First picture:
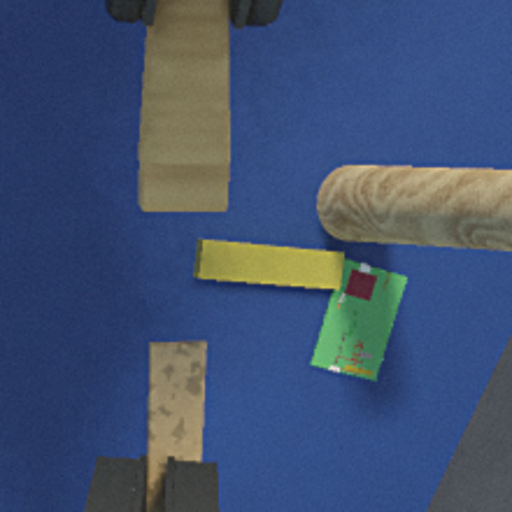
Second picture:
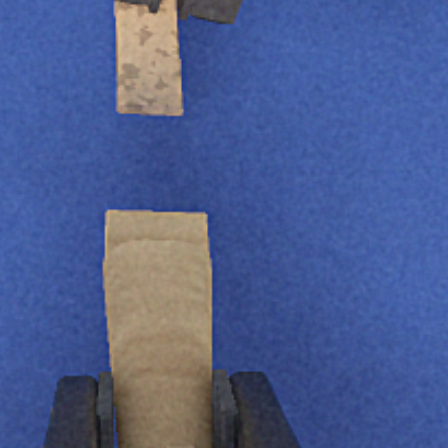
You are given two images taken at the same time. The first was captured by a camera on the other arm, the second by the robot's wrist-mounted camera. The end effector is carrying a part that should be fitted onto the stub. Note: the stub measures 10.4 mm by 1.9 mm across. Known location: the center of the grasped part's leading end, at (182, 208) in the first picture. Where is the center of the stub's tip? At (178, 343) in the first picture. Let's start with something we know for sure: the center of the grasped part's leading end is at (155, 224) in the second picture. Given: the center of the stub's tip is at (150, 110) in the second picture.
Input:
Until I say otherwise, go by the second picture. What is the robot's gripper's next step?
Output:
It's lined up and straight, so push it straight on.
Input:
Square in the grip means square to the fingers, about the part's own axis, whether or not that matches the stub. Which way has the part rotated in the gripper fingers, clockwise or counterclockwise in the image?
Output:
Clockwise
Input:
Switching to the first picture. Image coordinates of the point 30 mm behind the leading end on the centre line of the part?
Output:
(188, 20)
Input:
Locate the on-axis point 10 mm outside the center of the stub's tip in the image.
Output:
(179, 289)
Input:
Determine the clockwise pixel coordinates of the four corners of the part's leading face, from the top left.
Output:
(138, 205), (220, 205), (227, 211), (142, 212)
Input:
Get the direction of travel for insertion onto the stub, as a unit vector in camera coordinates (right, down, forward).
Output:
[-0.02, 0.95, 0.32]
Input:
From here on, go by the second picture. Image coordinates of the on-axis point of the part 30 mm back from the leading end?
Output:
(162, 392)
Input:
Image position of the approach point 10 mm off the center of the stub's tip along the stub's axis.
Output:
(152, 154)
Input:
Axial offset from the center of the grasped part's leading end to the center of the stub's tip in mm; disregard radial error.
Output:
24.3 mm
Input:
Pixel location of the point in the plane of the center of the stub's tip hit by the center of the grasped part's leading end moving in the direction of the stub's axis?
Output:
(150, 110)
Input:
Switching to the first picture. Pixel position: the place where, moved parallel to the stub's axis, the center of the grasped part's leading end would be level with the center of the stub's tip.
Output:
(178, 343)
